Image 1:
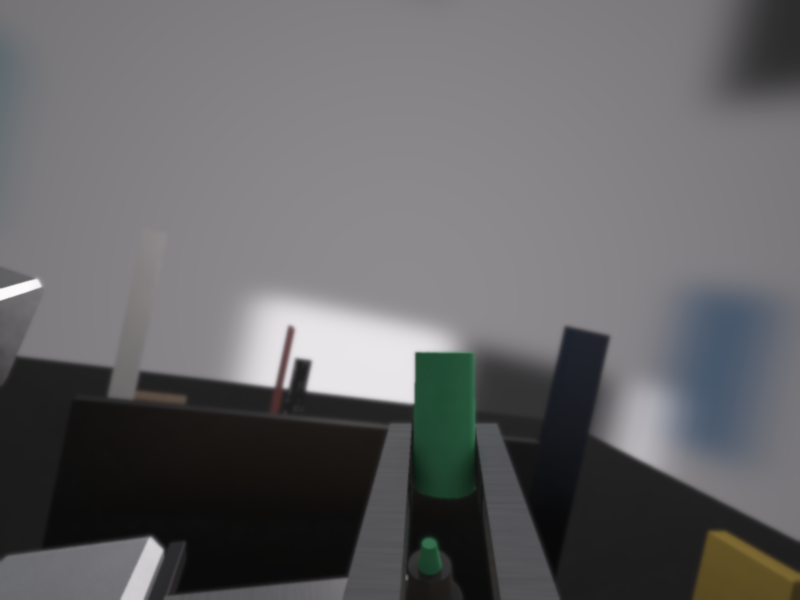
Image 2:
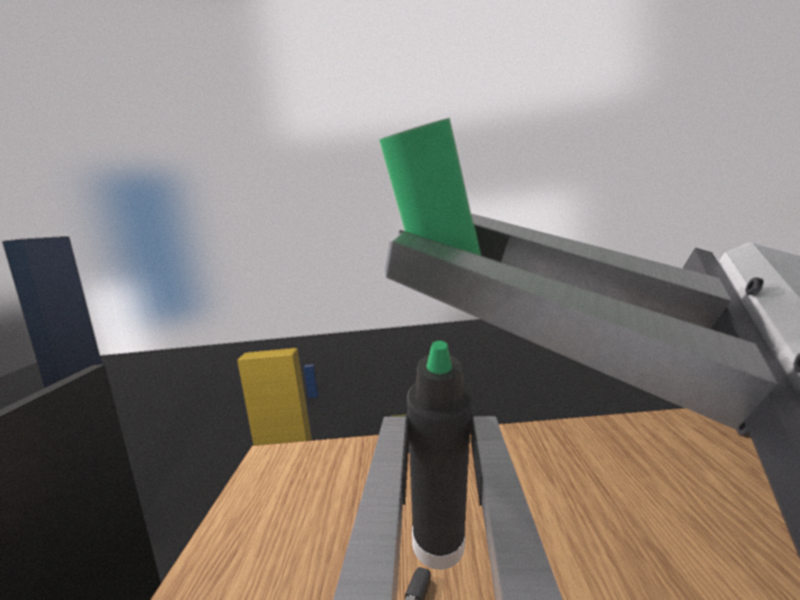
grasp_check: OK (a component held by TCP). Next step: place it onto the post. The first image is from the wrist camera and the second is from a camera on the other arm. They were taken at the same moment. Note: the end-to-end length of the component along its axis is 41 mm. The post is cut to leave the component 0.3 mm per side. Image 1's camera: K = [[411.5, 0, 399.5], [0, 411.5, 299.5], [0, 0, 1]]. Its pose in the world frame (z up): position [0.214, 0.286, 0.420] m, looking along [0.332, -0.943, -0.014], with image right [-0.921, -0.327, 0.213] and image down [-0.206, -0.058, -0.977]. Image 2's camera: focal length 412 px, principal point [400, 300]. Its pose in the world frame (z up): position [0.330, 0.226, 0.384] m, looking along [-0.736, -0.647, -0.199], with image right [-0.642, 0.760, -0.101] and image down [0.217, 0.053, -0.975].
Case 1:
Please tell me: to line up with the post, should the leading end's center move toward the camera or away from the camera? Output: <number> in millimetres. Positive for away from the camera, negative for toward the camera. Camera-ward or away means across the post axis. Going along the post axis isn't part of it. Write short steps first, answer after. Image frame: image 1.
Image 1: leading end at [444, 486], post at [429, 543]
Image 2: leading end at [451, 276], post at [439, 345]
Let g be the gap along the axis, d the offset away from image 1's camera, and s the offset to the right in image 1
s ≈ 4.8 mm
In image 1 it looks 15.0 mm out along the axis: 0.77 g + 0.64 d - 0.01 s = 15.0
In image 2 it looks 3.3 mm across the axis (right is positive): -0.95 d + 0.31 s = 3.3
Solving: g = 21.1 mm, d = -1.9 mm
Answer: 1.9

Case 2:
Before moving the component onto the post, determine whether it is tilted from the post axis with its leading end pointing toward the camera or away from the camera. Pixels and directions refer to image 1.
Toward

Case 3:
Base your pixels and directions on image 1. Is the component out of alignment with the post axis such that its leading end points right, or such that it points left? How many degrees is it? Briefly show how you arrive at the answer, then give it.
Leading end at [444, 486]
30 mm back along its center line: [444, 387]
If it were straight, that would be at [443, 394]
The difference has a component of 1.6 px right
At about 3.3 px/mm, that's 1.6 / 3.3 = 0.5 mm
Its rear end leans asin(0.5 / 30) = 1° that way, so its leading end points left
Answer: Left, 1°

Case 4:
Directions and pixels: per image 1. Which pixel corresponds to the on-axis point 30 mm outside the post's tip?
[427, 457]

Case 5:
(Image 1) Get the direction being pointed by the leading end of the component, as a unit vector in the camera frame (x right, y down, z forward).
[-0.01, 0.99, -0.10]

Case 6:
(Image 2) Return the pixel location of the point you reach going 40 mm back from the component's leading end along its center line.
[415, 133]

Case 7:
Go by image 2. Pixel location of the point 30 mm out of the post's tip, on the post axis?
[440, 253]

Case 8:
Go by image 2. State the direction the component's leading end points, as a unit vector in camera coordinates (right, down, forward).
[0.27, 0.90, 0.33]

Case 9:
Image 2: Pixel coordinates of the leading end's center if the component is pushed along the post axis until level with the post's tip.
[450, 338]

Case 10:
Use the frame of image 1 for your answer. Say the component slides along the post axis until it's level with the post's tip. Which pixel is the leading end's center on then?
[444, 548]
